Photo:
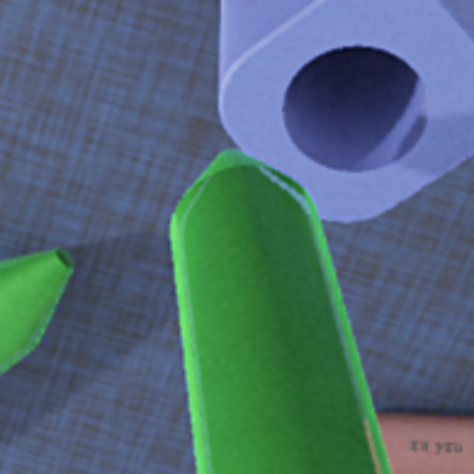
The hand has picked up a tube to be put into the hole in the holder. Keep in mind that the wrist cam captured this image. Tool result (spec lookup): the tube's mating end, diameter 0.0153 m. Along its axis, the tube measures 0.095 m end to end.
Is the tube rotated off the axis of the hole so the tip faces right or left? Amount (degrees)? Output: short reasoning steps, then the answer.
Tip at x=232, y=163
30 mm back along its center line: x=263, y=323
If it were straight, that would be at x=230, y=329
The difference has a component of 33.5 px right
At about 10.77 px/mm, that's 33.5 / 10.77 = 3.1 mm
Its rear end leans asin(3.1 / 30) = 6° that way, so its tip points left
Final answer: Left, 6 degrees
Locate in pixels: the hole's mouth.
x=355, y=110
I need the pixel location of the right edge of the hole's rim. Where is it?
x=429, y=106
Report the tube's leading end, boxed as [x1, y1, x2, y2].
[215, 149, 249, 178]
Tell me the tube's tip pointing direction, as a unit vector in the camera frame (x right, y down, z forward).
[0.00, -0.40, 0.92]
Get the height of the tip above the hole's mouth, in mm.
9.0 mm
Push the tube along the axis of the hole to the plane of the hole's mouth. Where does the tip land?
x=232, y=124
